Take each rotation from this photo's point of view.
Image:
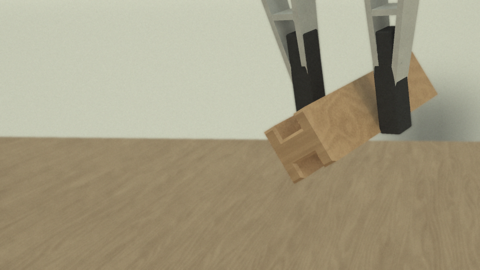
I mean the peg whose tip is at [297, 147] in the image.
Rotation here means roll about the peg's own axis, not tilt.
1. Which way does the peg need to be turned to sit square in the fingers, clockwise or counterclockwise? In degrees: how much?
28° clockwise
